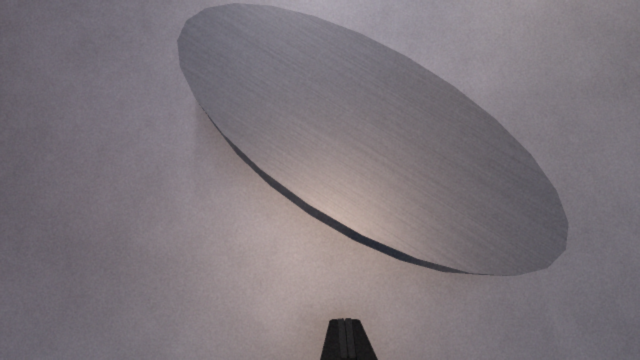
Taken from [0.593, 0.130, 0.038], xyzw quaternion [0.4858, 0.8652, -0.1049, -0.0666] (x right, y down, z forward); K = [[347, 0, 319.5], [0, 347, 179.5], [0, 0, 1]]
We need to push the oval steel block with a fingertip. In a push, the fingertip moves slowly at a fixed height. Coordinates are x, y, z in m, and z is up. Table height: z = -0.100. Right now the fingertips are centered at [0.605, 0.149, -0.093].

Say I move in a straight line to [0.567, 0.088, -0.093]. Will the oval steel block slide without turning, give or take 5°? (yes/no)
no
